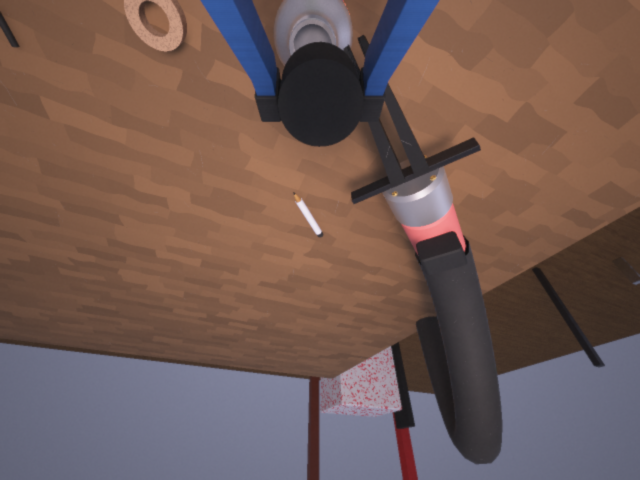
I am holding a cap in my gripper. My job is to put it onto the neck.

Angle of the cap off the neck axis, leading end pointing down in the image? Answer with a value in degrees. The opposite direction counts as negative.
-2

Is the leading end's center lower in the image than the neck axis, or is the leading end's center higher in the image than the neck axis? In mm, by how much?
0.2 mm lower

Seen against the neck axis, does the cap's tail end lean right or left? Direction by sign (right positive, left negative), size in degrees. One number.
2

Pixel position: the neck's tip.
[312, 48]

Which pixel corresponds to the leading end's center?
[319, 87]

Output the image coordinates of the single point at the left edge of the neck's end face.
[289, 48]

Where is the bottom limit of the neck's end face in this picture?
[313, 74]

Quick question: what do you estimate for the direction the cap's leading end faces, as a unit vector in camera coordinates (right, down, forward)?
[-0.03, -0.77, 0.63]

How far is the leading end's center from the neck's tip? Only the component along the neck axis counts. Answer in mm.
Can't tell exactly from nearly end-on: probably 58 to 80 mm. A look from the side would help.

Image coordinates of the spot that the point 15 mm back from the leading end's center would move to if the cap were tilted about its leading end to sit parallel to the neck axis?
[319, 100]

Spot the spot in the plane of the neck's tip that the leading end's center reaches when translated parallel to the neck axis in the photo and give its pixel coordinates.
[319, 49]

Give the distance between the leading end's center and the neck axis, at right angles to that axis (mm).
4.4
